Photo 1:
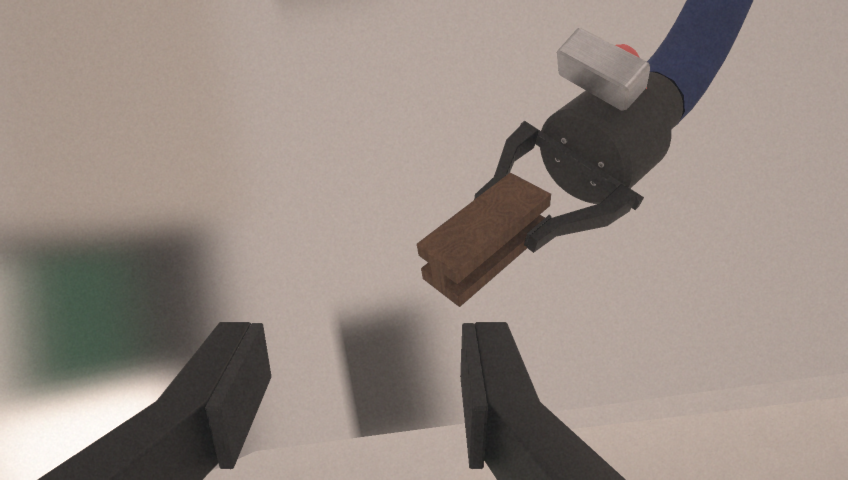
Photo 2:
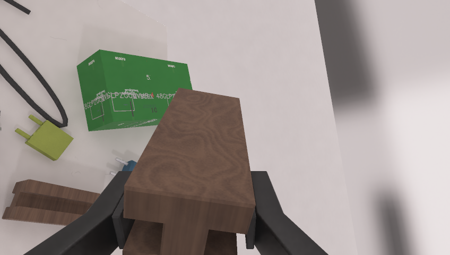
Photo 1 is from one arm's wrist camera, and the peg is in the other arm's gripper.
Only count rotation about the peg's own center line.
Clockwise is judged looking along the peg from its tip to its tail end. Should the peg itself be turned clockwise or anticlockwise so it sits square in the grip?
clockwise
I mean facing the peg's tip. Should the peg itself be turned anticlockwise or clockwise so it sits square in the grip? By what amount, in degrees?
clockwise, 10.3°
